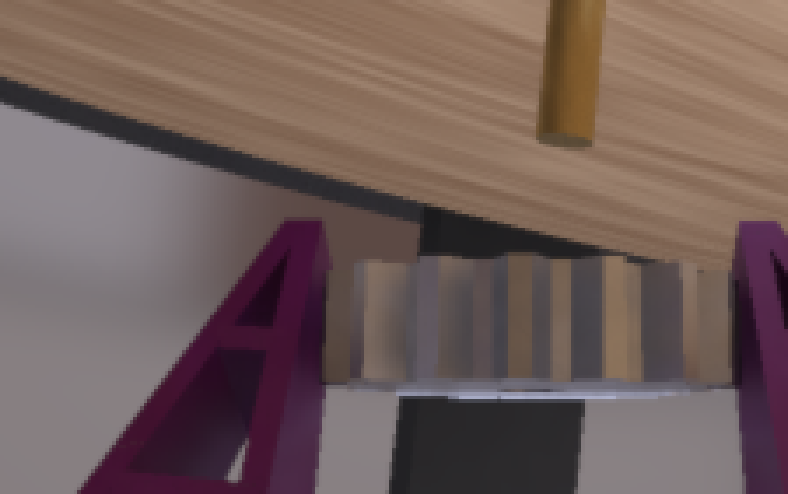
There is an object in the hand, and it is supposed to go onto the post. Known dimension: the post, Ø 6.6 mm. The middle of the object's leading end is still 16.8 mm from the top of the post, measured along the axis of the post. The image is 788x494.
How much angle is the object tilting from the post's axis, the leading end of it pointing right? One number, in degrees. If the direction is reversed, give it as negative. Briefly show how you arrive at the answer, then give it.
Leading end at (530, 285)
10 mm back along its center line: (530, 377)
If it were straight, that would be at (520, 377)
The difference has a component of 9.3 px right
At about 9.52 px/mm, that's 9.3 / 9.52 = 1.0 mm
Its rear end leans asin(1.0 / 10) = 6° that way, so its leading end points left
Answer: -6
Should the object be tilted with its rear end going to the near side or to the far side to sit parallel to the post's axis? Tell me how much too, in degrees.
0°
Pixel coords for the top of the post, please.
(564, 141)
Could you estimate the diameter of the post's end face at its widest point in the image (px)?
59
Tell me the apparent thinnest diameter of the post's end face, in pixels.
14
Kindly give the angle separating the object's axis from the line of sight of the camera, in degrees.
82
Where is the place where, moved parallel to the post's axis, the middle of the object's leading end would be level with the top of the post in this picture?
(546, 136)
